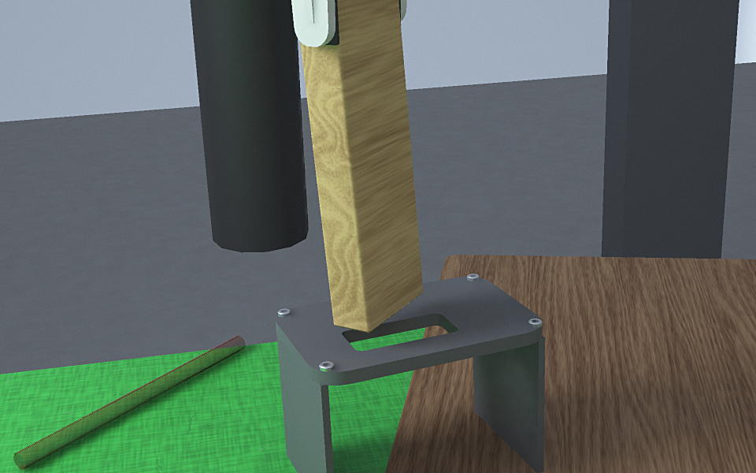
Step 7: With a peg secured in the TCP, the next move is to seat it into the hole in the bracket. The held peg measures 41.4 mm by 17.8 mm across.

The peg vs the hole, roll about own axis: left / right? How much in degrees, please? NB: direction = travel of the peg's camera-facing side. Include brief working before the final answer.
Across its tip, its midline runs from [364, 306] to [395, 313]
Matched to the hole, that would run from [373, 303] to [387, 316]
So it's rolled about 35° right
Answer: 35° right

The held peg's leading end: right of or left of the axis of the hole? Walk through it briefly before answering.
Tip at [379, 309], hole at [399, 331]
Gap along the axis ≈ 8.8 mm
Pushed straight in, it lands at [380, 329]
Its miss has a component of 19.0 px left
Scale that way ≈ 2.45 px/mm
Offset = 19.0 / 2.45 = 7.8 mm
Answer: Left

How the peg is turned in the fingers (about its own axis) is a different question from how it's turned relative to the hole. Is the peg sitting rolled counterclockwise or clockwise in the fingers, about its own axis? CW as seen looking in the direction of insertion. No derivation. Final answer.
Clockwise

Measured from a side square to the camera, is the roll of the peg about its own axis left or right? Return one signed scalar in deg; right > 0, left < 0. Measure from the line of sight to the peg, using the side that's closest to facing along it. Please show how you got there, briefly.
Across its tip, its midline runs from [364, 306] to [395, 313]
Square to the camera, that would run from [361, 311] to [398, 308]
So it's rolled about 36° left
Answer: -36

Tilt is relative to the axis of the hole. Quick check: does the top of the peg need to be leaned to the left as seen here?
No.

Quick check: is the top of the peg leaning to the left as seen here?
Yes.
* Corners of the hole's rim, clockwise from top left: [339, 332], [439, 312], [460, 330], [357, 352]
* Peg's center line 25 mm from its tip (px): [374, 252]
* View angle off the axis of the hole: 66°
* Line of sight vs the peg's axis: 65°
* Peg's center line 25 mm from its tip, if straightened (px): [377, 252]
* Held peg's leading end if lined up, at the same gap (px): [399, 311]
